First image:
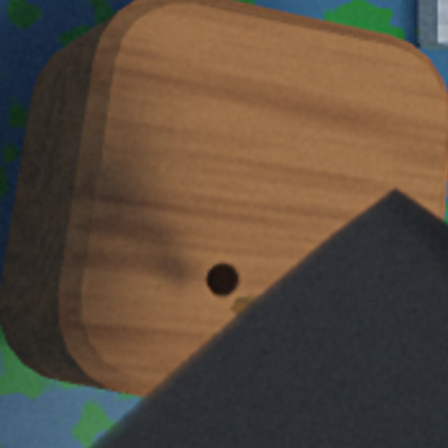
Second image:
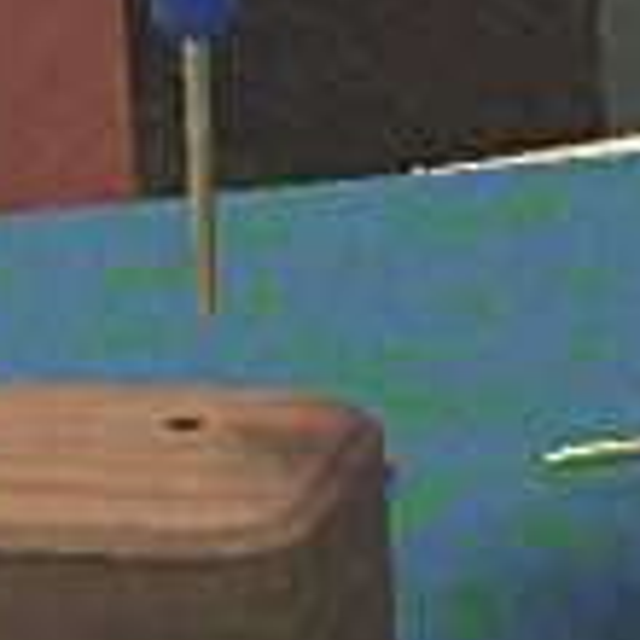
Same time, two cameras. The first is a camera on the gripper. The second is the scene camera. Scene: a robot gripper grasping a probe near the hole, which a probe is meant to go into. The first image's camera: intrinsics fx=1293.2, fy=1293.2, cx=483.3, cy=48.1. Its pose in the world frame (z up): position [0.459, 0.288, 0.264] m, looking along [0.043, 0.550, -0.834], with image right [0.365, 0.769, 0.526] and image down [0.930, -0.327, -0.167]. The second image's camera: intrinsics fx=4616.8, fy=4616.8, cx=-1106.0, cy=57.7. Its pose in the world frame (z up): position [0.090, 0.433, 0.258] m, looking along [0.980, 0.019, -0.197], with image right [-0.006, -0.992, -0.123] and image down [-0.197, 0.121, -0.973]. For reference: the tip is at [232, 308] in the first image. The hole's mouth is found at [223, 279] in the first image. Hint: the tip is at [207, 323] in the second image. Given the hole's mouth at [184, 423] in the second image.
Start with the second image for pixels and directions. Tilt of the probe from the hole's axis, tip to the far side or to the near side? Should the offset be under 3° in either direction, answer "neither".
neither

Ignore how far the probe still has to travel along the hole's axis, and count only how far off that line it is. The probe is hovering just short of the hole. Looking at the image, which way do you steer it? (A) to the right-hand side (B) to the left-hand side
B

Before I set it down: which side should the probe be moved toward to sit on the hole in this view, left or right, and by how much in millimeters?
Left, 3 millimeters

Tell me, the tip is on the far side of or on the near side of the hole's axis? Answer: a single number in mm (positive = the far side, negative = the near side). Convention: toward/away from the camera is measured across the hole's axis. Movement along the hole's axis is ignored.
3

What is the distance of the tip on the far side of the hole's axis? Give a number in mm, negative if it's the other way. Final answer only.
3
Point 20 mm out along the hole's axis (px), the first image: [302, 275]
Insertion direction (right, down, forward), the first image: [-0.53, 0.17, 0.83]
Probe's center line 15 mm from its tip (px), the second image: [200, 158]
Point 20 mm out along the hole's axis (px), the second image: [169, 201]
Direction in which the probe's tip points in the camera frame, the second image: [0.11, 0.97, 0.23]
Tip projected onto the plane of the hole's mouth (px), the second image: [214, 413]
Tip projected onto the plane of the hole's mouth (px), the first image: [203, 308]
